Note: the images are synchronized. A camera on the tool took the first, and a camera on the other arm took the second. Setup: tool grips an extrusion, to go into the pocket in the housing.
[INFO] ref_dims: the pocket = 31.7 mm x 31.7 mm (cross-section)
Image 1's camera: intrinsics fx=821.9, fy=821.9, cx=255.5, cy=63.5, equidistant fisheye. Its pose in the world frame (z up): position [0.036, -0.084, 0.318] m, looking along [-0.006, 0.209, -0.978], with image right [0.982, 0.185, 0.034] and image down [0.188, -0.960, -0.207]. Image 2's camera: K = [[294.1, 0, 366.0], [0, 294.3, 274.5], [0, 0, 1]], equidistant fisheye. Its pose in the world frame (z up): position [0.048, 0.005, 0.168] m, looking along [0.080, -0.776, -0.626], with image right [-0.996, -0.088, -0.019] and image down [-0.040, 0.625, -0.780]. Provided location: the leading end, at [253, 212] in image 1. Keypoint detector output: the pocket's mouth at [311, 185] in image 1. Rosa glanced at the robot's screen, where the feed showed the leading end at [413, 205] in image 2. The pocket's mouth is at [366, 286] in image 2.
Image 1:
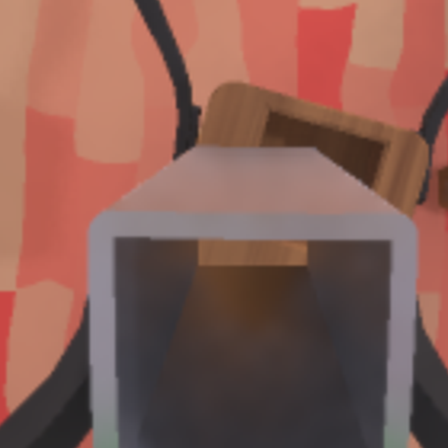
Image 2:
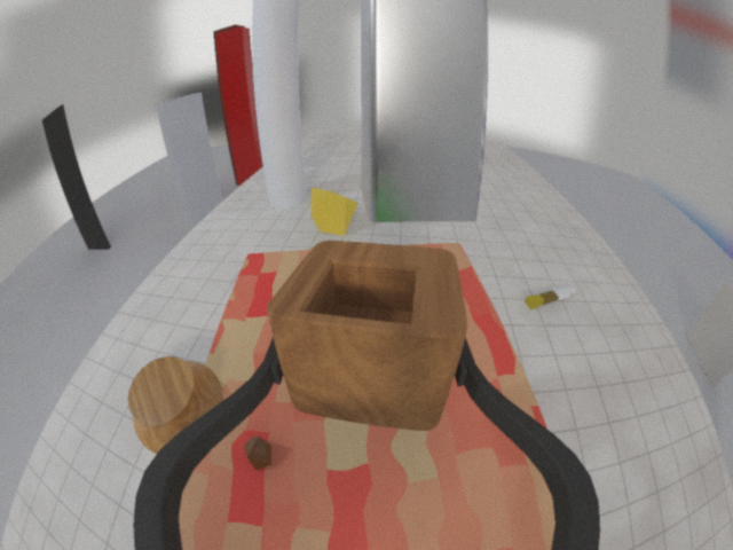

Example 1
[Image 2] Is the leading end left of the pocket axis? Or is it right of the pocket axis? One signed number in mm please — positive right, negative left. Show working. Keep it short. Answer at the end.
Leading end at [413, 205], pocket at [366, 286]
Gap along the axis ≈ 25.7 mm
Pushed straight in, it lands at [408, 278]
Its miss has a component of 42.2 px right
Scale that way ≈ 3.0 px/mm
Offset = 42.2 / 3.0 = 14.1 mm
Answer: 14.1

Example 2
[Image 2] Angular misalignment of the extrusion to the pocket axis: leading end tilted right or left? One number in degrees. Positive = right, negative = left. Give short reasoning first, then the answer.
Leading end at [413, 205]
50 mm back along its center line: [418, 41]
If it were straight, that would be at [418, 41]
The difference has a component of 0.4 px left
At about 3.59 px/mm, that's 0.4 / 3.59 = 0.1 mm
Its rear end leans asin(0.1 / 50) = 0° that way
Answer: 0

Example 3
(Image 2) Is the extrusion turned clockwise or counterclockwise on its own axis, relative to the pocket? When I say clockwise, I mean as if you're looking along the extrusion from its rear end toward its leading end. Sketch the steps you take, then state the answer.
Across its leading end, its midline runs from [364, 206] to [459, 206]
Matched to the pocket, that would run from [365, 202] to [462, 209]
So it's rolled about 15° counterclockwise
Answer: counterclockwise

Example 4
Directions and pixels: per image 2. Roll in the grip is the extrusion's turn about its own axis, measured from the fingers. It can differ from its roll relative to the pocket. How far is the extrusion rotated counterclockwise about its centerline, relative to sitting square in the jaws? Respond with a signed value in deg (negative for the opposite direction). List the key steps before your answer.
Across its leading end, its midline runs from [364, 206] to [459, 206]
Square in the fingers, that would run from [364, 206] to [459, 206]
So it's rolled about 0°
Answer: 0

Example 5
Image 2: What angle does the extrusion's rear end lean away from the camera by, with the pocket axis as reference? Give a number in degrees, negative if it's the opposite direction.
0

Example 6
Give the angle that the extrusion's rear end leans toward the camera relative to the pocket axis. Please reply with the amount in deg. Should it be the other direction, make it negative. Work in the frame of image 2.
0

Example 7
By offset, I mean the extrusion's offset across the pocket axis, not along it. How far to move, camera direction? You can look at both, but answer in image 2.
6.2 mm toward the camera.

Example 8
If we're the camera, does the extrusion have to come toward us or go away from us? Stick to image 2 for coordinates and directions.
toward us
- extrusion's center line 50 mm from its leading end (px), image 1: [252, 251]
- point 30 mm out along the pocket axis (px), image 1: [320, 198]
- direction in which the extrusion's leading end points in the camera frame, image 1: [0.00, 0.05, 1.00]
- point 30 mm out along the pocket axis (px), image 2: [366, 195]
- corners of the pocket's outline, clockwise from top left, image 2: [332, 260], [416, 267], [412, 321], [303, 309]
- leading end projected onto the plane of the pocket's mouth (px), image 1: [253, 199]

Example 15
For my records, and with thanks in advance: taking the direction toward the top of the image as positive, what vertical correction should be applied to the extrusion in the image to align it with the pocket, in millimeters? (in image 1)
+3.5 mm

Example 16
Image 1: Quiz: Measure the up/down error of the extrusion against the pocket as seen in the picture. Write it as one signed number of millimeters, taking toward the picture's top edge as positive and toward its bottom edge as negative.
-3.5 mm
